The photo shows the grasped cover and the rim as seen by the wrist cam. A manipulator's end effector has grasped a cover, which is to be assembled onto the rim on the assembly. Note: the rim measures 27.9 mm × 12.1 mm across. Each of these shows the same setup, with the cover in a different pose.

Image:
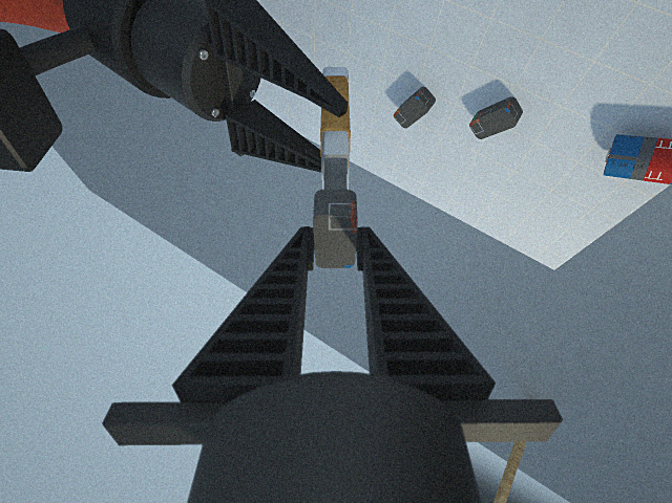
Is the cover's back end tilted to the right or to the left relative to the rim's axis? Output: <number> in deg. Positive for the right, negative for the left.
0
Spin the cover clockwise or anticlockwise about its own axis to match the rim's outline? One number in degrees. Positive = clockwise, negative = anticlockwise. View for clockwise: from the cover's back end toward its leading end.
0
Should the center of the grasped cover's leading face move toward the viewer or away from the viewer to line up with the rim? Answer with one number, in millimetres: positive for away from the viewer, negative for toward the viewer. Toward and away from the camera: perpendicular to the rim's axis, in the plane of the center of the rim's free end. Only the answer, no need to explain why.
0.0

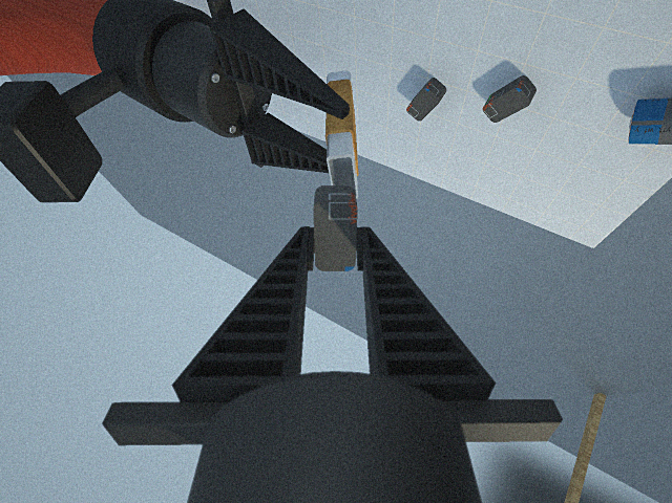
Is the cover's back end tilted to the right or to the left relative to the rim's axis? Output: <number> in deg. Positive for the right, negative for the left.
1
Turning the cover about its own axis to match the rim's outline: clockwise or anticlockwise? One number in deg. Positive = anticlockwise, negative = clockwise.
8
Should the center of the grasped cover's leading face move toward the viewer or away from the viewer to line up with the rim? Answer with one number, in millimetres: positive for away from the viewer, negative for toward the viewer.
3.2

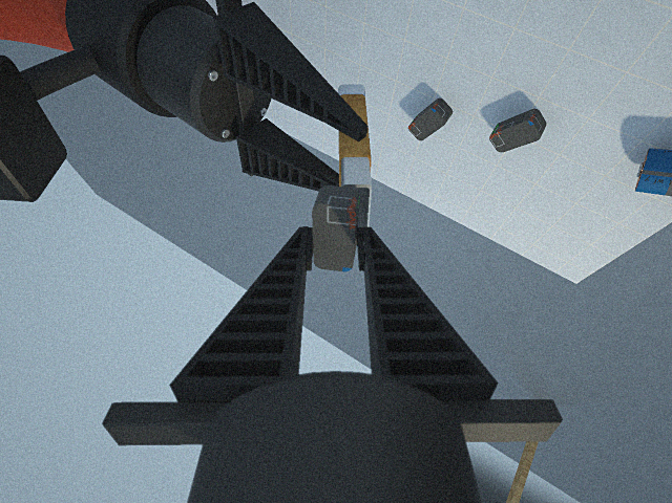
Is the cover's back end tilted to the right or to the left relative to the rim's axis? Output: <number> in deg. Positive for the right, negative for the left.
-8
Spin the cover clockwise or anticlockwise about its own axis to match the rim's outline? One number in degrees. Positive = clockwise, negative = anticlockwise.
-1
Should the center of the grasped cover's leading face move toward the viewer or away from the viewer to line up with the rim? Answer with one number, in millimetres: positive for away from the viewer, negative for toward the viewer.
-0.4

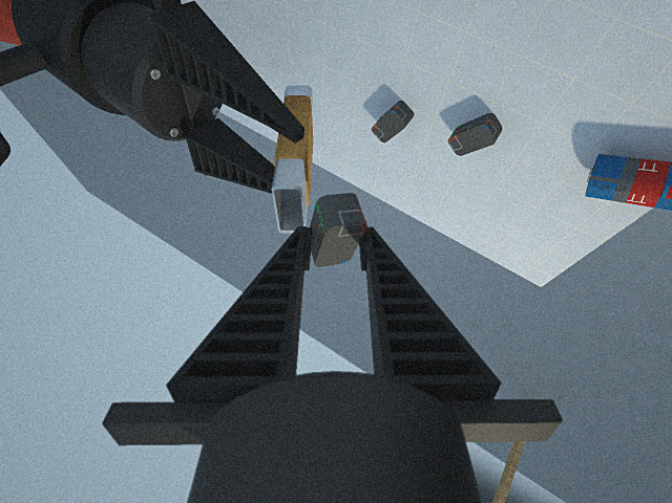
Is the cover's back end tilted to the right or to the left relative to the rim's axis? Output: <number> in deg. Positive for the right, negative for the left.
17
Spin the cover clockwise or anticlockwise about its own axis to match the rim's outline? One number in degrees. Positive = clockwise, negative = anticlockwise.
-10
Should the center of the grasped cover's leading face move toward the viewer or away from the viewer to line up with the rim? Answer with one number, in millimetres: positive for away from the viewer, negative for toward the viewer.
4.0

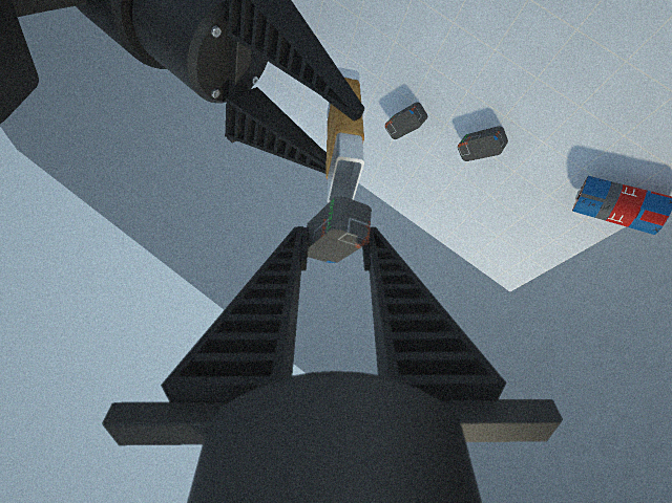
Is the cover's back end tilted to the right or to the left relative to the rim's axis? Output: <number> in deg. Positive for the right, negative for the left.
-7
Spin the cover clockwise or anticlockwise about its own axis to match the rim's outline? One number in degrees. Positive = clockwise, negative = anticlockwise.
-17
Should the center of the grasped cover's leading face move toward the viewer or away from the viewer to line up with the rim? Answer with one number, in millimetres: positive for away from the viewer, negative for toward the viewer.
1.6

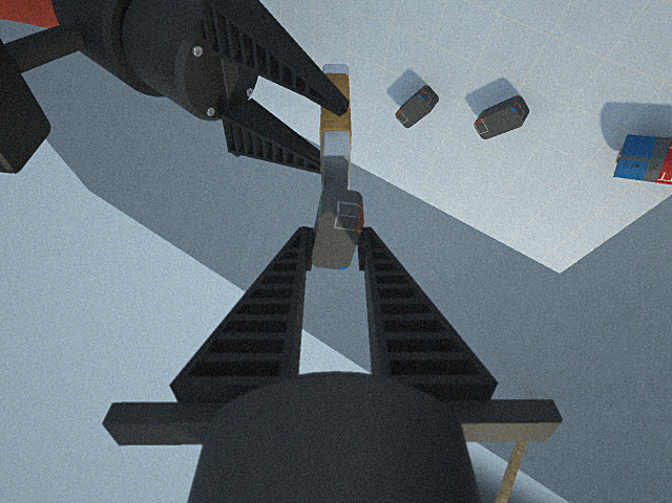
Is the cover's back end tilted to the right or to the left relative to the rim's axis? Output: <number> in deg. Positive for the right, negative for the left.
0
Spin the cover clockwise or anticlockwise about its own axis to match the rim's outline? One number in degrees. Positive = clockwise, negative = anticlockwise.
-11
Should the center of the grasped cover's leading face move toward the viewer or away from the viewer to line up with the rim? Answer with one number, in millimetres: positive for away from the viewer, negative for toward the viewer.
-5.4

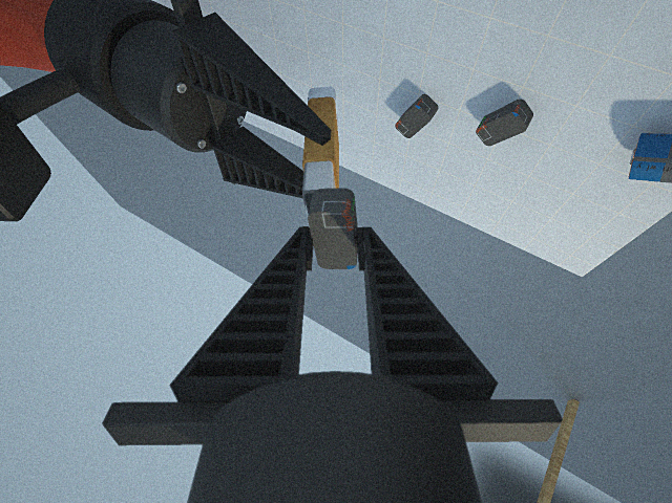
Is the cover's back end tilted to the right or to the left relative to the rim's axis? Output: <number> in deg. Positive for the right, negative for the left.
-6
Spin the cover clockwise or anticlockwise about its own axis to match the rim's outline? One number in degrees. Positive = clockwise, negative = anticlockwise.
2
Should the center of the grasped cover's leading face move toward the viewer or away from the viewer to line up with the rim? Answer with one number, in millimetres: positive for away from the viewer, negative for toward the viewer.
0.6

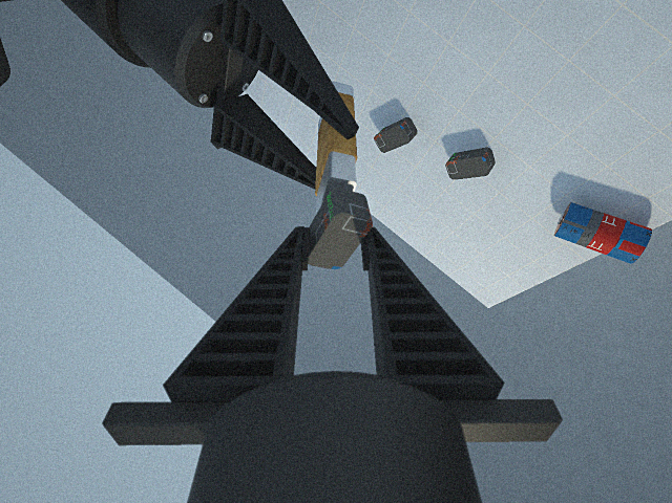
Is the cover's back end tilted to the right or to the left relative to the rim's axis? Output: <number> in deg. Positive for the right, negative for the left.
7
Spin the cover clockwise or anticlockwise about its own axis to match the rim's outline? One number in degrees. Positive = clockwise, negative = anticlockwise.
-10
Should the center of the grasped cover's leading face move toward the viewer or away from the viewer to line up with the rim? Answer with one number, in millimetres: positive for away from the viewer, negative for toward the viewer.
2.6
